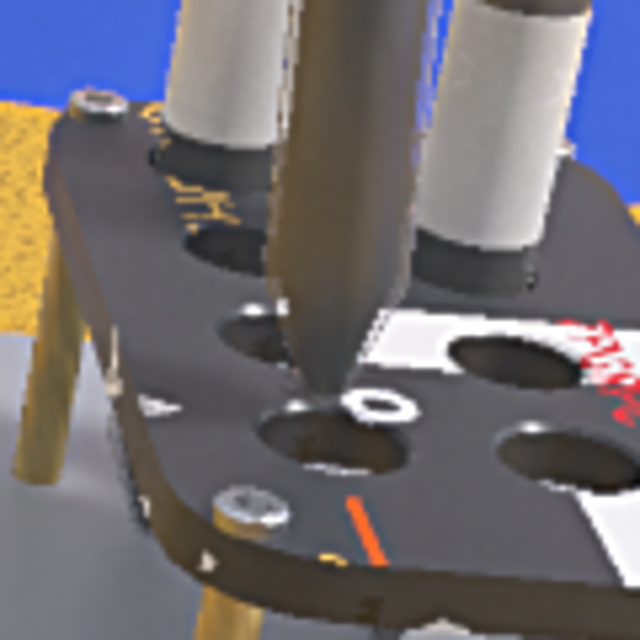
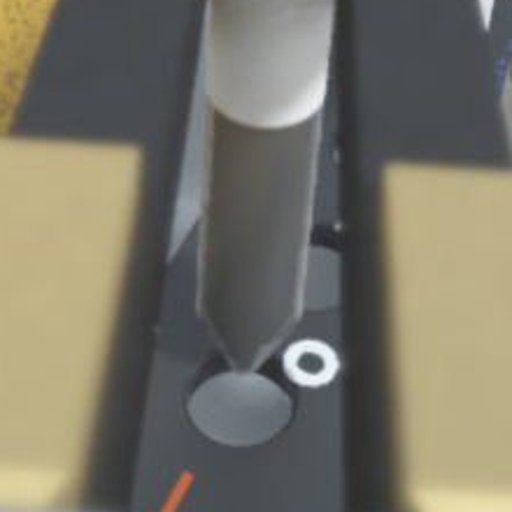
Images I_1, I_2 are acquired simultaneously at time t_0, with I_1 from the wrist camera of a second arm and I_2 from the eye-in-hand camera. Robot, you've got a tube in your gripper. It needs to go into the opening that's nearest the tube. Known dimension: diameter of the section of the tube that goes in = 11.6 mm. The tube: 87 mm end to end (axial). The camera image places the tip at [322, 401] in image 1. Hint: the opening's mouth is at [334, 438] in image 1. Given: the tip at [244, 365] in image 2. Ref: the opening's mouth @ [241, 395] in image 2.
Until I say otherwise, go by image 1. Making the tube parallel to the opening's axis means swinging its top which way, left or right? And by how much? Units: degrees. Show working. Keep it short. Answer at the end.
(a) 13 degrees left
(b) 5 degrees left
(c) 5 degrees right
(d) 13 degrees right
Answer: Tip at [322, 401]
30 mm back along its center line: [360, 36]
If it were straight, that would be at [392, 52]
The difference has a component of 34.7 px left
At about 12.97 px/mm, that's 34.7 / 12.97 = 2.7 mm
Its top leans asin(2.7 / 30) = 5° that way, so its tip points right
So: c
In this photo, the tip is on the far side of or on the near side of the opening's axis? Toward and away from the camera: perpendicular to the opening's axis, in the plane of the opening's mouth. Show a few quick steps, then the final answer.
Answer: Image 1: tip at [322, 401], opening at [334, 438]
Image 2: tip at [244, 365], opening at [241, 395]
Let g be the gap along the axis, d the offset away from image 1's camera, and s the offset to the right in image 1
s ≈ -1.6 mm
In image 1 it looks 2.8 mm out along the axis: 0.92 g + 0.4 d = 2.8
In image 2 it looks 0.1 mm across the axis (right is positive): 0.61 d + 0.79 s = 0.1
Solving: g = 2.1 mm, d = 2.2 mm
So: far side
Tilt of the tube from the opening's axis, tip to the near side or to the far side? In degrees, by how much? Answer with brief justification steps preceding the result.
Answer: If it were straight, the tube would be seen about 67° from end-on
It's seen about 73° from end-on
Its top leans 73 - 67 = 6° to the far side, so its tip points to the near side
So: near side, 6 degrees
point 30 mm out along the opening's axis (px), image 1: [405, 89]
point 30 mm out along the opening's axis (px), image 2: [252, 245]
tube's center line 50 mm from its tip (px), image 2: [269, 33]
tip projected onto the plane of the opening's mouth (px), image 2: [243, 374]
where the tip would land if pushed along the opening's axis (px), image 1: [317, 424]
